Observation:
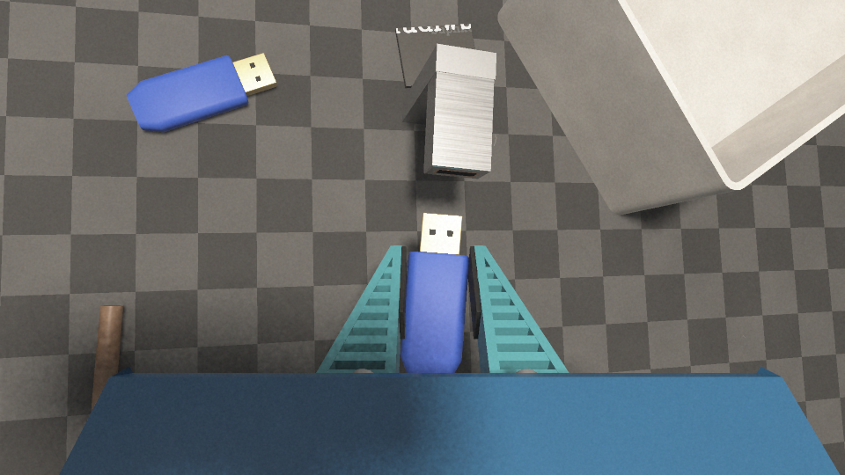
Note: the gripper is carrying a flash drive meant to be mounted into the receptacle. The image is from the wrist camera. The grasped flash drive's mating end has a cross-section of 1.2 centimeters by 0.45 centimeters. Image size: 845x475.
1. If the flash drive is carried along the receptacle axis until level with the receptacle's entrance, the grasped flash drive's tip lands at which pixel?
[444, 170]
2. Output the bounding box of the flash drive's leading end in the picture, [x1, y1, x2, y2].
[422, 212, 462, 217]
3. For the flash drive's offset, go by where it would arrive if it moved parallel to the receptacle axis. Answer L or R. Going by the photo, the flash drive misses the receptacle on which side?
L
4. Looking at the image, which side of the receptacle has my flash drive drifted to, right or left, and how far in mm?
Left, 3.8 mm
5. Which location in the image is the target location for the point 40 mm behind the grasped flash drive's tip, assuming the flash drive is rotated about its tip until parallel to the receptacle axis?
[436, 347]
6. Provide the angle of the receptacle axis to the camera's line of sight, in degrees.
77°
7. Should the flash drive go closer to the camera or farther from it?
Farther
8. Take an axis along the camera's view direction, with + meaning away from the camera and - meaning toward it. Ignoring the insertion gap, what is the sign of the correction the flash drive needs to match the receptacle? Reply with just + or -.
+
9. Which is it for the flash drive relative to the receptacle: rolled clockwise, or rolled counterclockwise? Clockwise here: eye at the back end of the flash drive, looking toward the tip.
counterclockwise
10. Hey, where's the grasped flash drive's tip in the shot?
[442, 214]
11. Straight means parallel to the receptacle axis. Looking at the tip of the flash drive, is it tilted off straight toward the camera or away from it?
Toward
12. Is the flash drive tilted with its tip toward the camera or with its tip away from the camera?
It's tilted 3° with its tip toward the camera.
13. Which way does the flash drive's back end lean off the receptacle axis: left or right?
left
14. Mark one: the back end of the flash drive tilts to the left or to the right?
left
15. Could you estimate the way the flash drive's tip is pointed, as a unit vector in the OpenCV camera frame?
[0.08, -1.00, 0.05]
